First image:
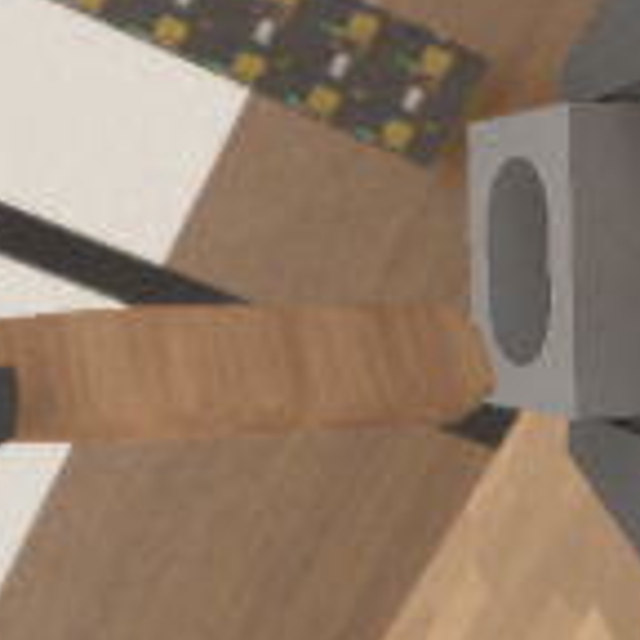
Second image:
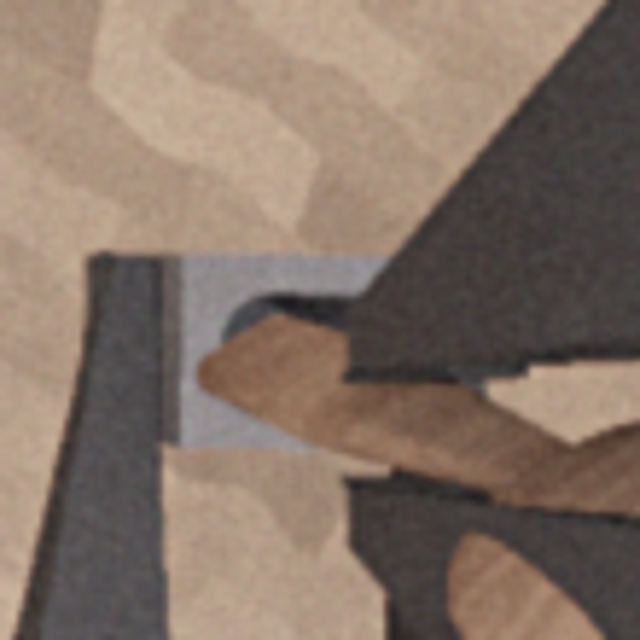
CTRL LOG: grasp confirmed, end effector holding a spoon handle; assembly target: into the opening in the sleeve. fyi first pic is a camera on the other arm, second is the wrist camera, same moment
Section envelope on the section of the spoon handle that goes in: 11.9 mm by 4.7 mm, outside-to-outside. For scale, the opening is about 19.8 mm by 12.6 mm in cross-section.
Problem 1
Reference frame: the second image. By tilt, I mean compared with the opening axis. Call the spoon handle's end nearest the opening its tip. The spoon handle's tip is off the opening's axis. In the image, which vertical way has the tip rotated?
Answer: Up
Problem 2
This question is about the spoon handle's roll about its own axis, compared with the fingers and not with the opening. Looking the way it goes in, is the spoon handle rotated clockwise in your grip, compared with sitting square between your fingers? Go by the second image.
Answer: No
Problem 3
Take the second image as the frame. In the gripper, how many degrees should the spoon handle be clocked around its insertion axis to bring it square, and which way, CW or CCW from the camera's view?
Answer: 30° CW
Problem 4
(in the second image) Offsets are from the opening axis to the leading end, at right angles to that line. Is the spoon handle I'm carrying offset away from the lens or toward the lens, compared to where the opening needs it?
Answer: It's offset toward the lens.
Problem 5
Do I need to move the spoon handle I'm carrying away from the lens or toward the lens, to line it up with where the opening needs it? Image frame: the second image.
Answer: I need to move it away from the lens.
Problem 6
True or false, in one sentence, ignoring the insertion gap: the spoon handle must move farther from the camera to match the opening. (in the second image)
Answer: True, it must move farther from the camera.
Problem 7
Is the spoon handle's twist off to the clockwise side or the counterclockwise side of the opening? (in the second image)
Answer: counterclockwise
